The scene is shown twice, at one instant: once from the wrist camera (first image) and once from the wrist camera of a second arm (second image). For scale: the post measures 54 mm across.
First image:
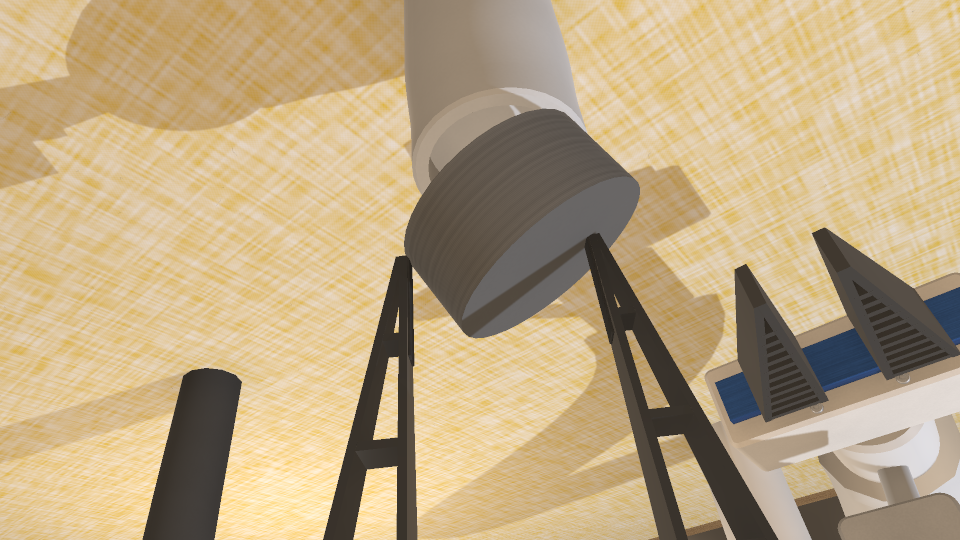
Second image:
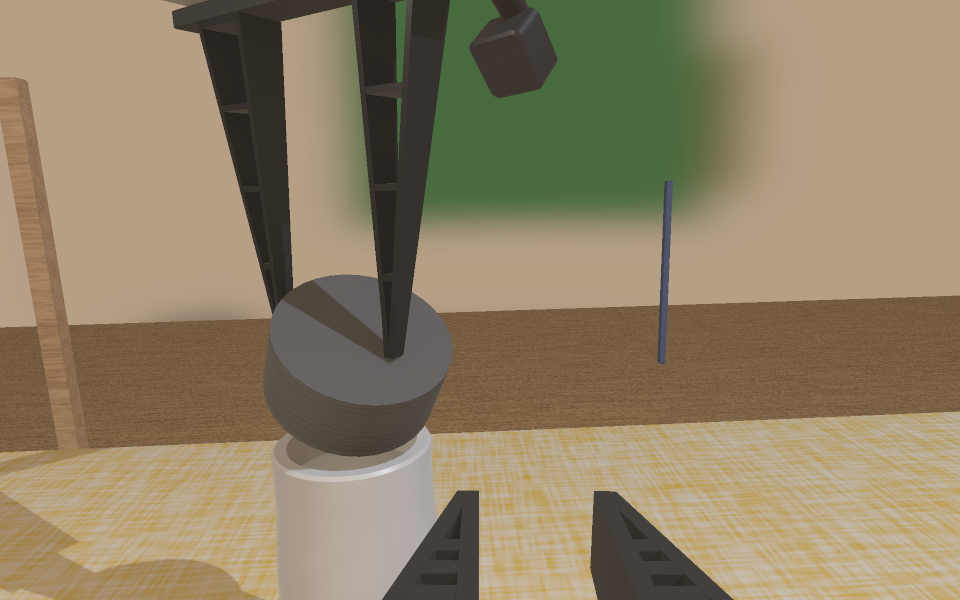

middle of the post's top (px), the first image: (501, 167)
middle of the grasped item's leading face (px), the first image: (493, 196)
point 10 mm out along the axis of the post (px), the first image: (505, 190)
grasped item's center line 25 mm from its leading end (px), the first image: (550, 260)
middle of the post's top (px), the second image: (352, 440)
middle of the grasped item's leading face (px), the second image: (351, 385)
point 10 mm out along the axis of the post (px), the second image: (350, 412)
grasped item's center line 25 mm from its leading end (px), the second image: (364, 335)
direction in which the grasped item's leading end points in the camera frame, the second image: [-0.30, 0.74, 0.61]
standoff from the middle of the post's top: 17.5 mm
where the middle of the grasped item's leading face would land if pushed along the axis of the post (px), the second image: (355, 432)
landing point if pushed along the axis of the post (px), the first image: (487, 155)

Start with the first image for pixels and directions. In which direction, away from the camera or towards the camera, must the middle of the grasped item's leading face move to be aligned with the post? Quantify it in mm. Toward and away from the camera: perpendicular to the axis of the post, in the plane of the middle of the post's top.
away, 5.5 mm

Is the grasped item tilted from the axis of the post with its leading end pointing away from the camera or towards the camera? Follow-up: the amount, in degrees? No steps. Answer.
towards, 16°

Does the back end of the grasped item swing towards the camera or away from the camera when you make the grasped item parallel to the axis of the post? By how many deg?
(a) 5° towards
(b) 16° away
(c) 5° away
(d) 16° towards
d

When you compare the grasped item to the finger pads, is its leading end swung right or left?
left

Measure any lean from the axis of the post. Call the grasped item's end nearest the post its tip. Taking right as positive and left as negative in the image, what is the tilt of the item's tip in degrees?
-30°

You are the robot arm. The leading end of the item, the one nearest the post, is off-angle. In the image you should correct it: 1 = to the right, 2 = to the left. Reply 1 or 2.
1

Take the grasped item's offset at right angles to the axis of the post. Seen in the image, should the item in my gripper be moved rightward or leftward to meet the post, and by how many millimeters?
Rightward, 3.8 mm

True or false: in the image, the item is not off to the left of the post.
False
